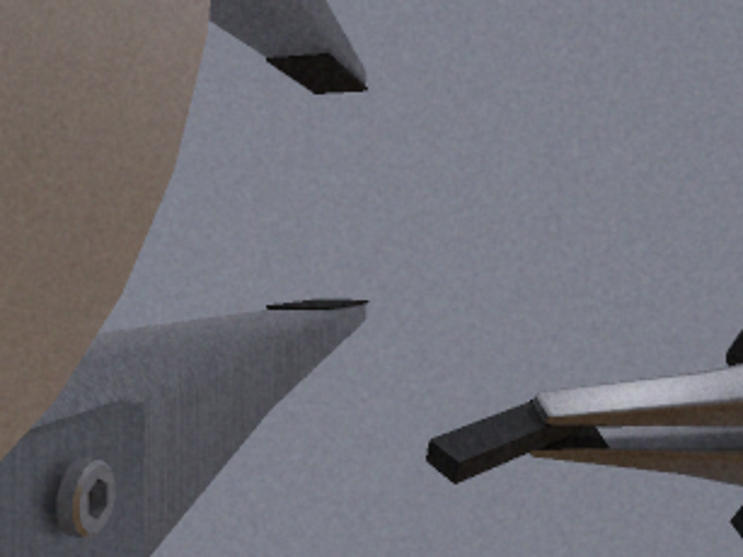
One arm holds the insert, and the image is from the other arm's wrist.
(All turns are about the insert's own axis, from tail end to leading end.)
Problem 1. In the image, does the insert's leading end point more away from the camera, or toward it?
toward
